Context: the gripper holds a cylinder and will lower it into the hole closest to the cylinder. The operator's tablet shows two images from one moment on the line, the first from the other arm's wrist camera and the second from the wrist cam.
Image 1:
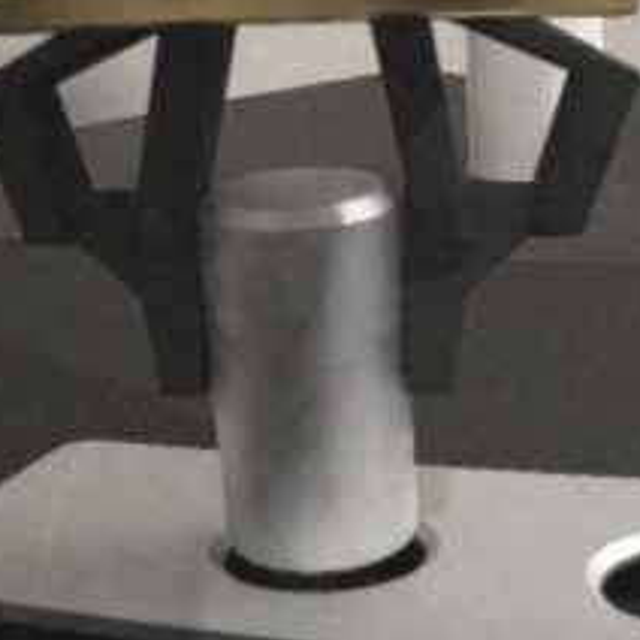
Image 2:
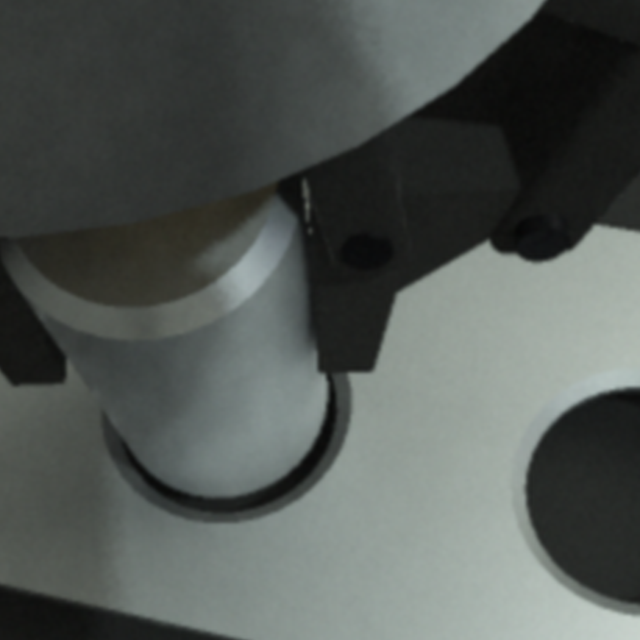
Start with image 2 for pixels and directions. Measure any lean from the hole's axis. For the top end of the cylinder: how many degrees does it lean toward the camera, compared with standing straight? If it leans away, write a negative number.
+5°

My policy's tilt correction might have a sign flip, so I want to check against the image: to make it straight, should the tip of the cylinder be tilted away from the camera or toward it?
The tip should be tilted toward the camera.

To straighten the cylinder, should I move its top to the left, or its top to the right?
Top to the right

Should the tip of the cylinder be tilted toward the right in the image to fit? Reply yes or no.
no
